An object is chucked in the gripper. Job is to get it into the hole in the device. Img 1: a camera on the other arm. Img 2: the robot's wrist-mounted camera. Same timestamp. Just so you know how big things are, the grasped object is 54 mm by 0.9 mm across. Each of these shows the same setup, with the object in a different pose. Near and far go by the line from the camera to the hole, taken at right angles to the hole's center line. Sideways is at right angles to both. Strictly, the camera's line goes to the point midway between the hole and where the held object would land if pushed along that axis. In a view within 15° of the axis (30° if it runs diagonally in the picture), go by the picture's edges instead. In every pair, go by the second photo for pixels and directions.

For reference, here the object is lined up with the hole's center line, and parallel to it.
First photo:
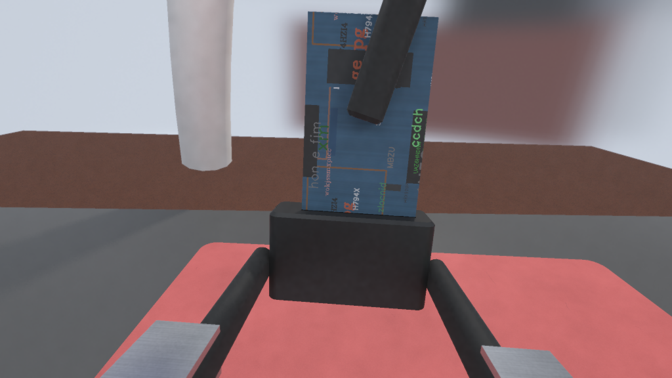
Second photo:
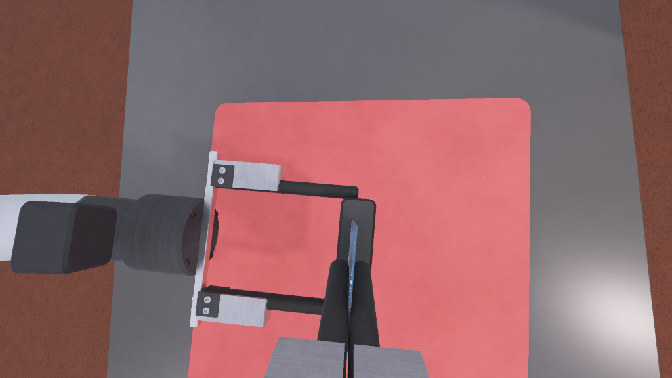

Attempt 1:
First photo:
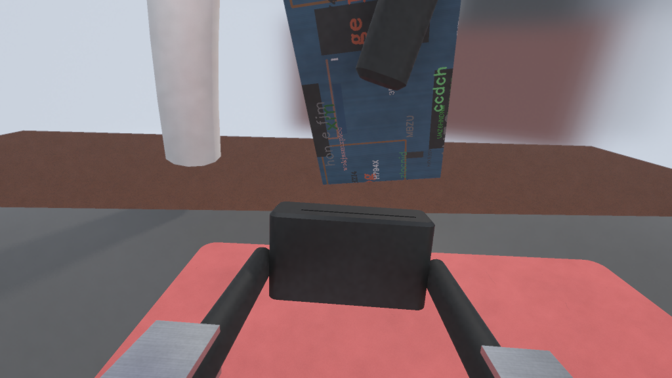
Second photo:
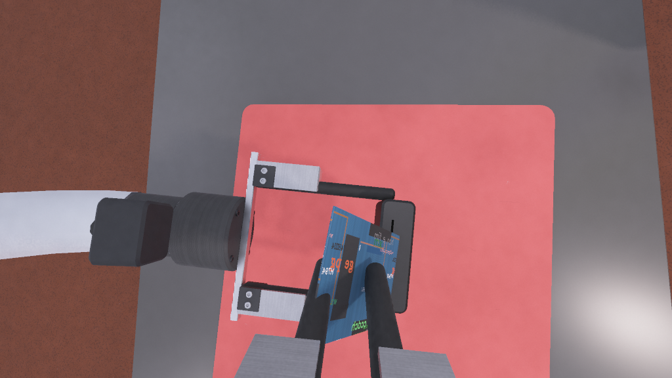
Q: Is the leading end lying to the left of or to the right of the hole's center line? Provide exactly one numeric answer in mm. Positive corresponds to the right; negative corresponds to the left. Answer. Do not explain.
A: -0.3
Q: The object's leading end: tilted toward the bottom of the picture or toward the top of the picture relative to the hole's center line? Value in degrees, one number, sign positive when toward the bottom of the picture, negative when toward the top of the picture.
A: 12
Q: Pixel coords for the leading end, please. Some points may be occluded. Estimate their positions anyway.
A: (392, 278)

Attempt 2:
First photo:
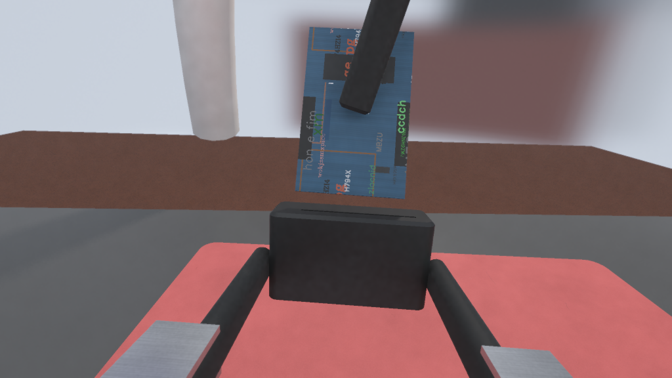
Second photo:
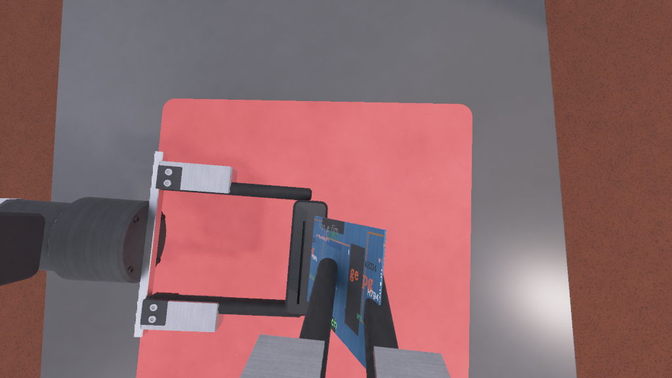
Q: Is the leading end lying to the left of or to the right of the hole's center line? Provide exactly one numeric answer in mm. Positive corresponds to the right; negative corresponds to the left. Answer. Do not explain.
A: 6.6
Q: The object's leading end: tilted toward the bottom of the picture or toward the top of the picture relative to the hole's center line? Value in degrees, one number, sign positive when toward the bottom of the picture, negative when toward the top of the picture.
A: -2
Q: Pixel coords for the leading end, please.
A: (311, 257)

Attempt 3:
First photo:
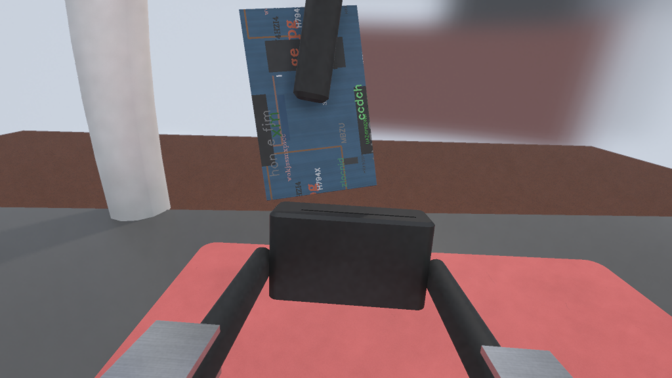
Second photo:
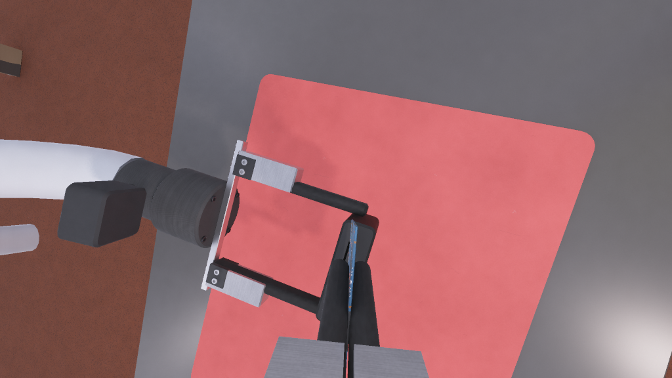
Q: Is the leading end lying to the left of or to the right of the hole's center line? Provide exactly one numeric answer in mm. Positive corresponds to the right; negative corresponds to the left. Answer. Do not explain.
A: 0.8
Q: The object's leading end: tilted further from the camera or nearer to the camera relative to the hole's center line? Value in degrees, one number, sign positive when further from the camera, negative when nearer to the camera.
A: 11
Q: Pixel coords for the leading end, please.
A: (348, 260)

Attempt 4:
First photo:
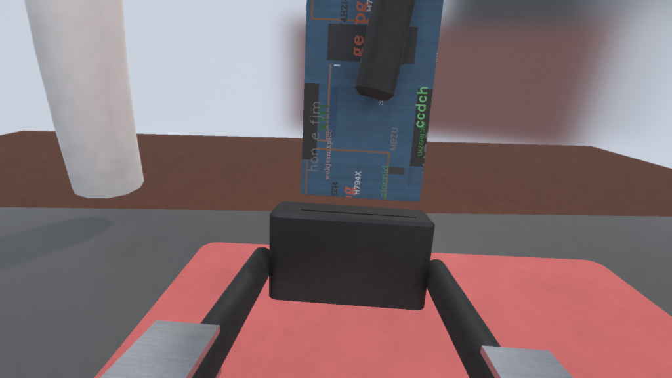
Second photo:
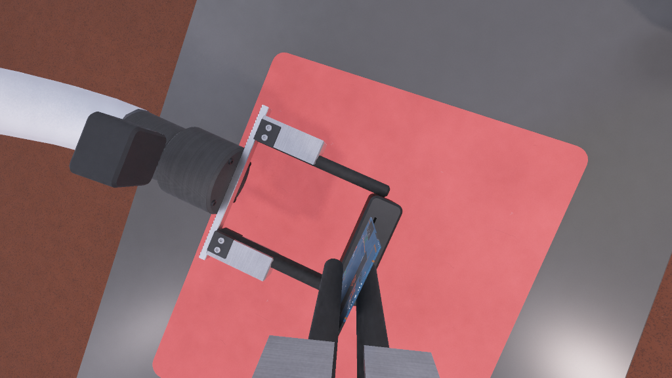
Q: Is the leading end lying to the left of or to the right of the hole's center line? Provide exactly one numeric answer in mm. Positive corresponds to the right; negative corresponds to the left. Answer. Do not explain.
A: -3.8
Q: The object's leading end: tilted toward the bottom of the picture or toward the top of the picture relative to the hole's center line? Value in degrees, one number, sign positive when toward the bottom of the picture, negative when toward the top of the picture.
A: 0
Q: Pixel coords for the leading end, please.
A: (353, 254)

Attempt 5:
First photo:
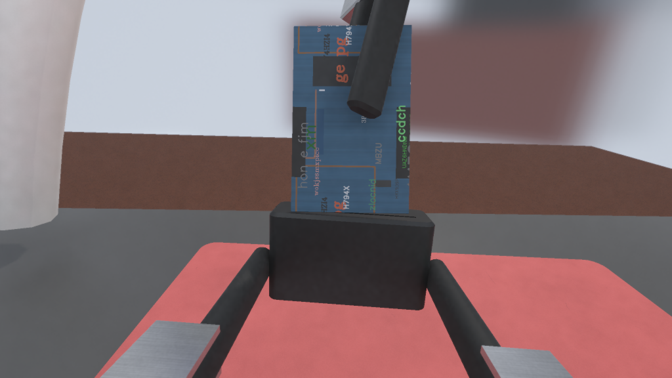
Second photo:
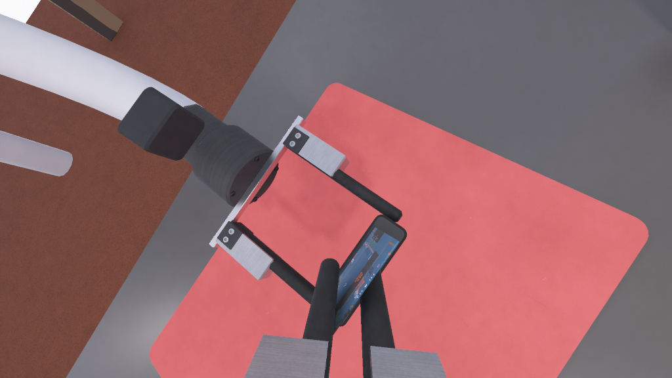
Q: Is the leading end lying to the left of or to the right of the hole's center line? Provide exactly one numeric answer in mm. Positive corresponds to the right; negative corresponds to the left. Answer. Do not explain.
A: -1.1
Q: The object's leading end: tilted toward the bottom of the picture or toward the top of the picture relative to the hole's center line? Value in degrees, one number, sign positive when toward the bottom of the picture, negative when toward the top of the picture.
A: -5
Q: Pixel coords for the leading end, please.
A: (351, 261)
